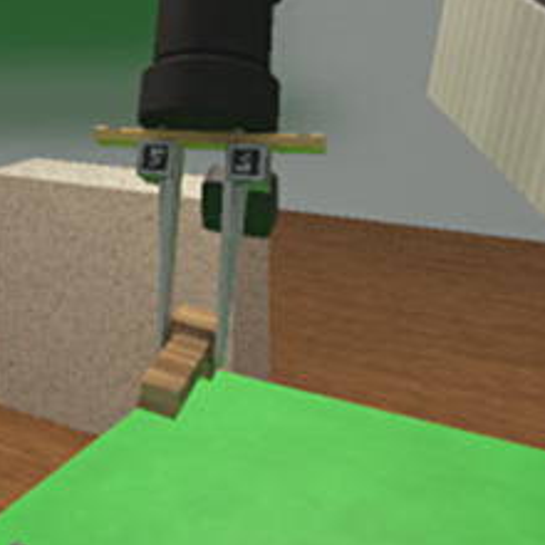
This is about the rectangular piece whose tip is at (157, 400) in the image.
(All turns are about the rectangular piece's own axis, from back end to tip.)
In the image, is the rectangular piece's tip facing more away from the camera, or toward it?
toward
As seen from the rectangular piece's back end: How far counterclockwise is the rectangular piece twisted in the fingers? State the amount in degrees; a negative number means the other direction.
11
